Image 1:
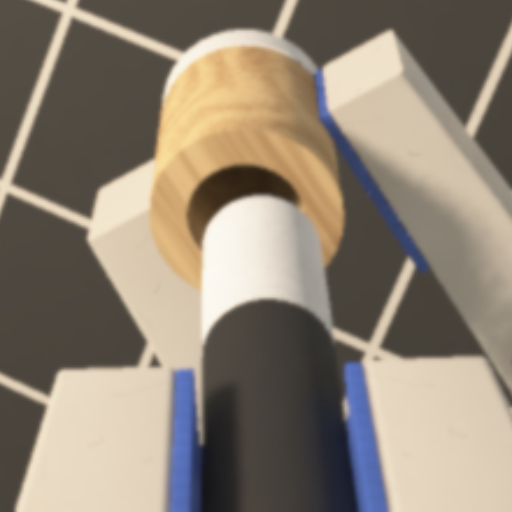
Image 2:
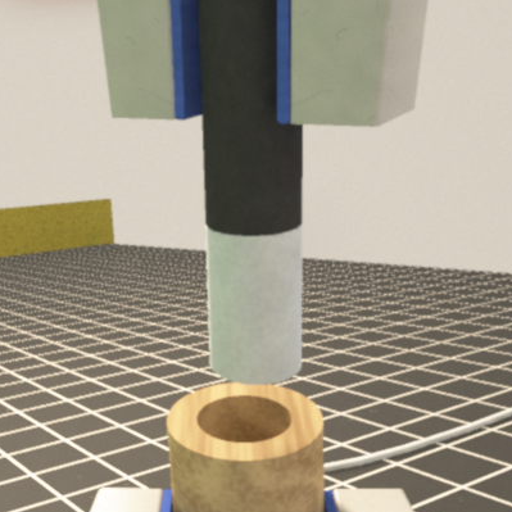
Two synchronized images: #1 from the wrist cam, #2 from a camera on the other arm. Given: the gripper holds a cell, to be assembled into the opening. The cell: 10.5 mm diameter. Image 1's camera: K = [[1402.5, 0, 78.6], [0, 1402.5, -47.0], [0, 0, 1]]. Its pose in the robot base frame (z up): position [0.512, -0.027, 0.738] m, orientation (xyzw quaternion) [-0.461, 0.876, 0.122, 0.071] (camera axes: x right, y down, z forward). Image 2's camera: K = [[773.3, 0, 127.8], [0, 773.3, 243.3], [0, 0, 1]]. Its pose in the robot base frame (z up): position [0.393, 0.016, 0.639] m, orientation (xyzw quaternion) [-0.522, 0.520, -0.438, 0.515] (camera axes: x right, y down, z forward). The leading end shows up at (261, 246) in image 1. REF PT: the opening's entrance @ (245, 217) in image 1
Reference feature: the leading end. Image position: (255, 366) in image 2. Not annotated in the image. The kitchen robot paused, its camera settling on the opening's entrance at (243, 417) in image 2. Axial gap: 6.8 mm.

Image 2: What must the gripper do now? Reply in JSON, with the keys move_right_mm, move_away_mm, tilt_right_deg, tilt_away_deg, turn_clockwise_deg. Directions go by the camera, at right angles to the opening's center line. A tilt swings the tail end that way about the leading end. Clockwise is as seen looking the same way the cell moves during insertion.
{"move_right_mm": -1.6, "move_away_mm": 0.2, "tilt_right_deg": -1, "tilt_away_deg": 0, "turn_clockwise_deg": 0}
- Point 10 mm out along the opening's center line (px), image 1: (245, 271)
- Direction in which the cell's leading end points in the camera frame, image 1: [0.09, -0.30, 0.95]
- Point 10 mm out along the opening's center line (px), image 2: (240, 340)
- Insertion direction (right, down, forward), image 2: [0.08, 0.96, 0.28]
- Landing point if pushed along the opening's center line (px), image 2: (257, 418)
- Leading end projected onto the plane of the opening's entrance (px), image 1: (260, 211)

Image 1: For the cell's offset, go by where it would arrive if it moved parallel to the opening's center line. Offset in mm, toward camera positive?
1 mm

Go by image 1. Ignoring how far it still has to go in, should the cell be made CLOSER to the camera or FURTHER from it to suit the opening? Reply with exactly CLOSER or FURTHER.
FURTHER
